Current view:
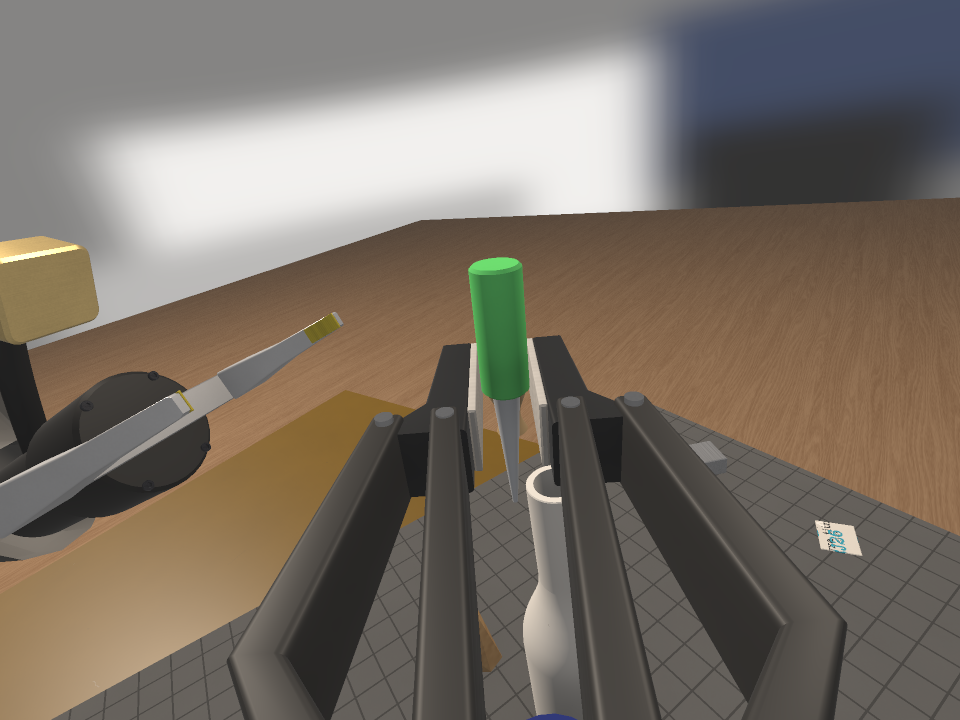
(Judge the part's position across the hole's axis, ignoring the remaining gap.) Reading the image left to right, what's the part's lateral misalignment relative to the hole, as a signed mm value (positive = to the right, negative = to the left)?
-16.0 mm
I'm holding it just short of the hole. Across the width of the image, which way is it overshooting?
To the left.
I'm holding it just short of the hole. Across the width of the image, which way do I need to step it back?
To the right.
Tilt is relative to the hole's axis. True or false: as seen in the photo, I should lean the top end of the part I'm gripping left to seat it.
True
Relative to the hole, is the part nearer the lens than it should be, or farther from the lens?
Nearer
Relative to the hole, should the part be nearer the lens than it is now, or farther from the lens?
Farther
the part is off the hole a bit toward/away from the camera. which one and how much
toward, 8.2 mm
